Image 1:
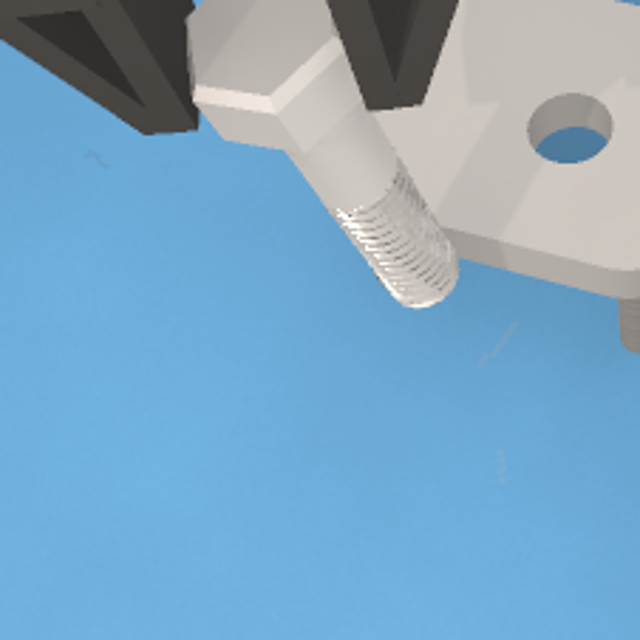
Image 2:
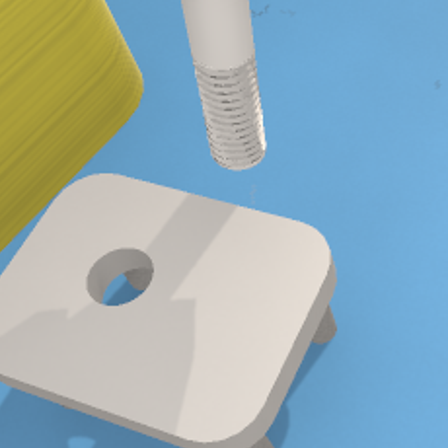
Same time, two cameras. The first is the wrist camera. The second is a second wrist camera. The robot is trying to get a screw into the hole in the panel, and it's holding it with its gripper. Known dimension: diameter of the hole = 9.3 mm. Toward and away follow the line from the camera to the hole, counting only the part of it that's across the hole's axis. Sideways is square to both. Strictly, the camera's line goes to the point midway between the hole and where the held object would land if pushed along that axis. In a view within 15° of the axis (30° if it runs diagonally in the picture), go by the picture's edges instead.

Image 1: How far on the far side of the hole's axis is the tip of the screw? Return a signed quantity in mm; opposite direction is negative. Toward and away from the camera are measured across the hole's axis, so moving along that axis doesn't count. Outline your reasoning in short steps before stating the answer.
Image 1: lower end at [424, 275], hole at [570, 128]
Image 2: lower end at [238, 151], hole at [119, 276]
Let g be the gap along the axis, d the offset away from image 1's camera, and s the offset to the right in image 1
s ≈ -18.1 mm
In image 1 it looks -12.1 mm out along the axis: 0.66 g + 0.75 d + 0.08 s = -12.1
In image 2 it looks 5.3 mm out along the axis: 0.65 g - 0.66 d + 0.38 s = 5.3
Solving: g = 2.3 mm, d = -16.2 mm
So: -16.2

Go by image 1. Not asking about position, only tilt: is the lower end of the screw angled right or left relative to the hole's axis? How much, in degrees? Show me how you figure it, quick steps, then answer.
Lower end at [424, 275]
30 mm back along its center line: [291, 75]
If it were straight, that would be at [348, 46]
The difference has a component of 61.4 px left
At about 12.97 px/mm, that's 61.4 / 12.97 = 4.7 mm
Its top leans asin(4.7 / 30) = 9° that way, so its lower end points right
So: 9 deg right

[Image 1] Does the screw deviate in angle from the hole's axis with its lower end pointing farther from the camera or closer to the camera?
farther

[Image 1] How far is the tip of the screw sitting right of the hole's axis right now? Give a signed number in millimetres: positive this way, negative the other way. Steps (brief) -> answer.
Lower end at [424, 275], hole at [570, 128]
Gap along the axis ≈ 2.2 mm
Pushed straight in, it lands at [428, 287]
Its miss has a component of 170.2 px left
Scale that way ≈ 9.41 px/mm
Offset = 170.2 / 9.41 = 18.1 mm
So: -18.1

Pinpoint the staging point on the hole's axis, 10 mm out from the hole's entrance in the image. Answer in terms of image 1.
[563, 56]

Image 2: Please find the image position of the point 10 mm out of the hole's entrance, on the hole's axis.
[87, 233]

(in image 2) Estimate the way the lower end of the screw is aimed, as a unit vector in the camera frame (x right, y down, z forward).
[-0.06, 0.54, 0.84]

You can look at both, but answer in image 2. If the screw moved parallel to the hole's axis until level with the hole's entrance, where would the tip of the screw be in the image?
[242, 161]
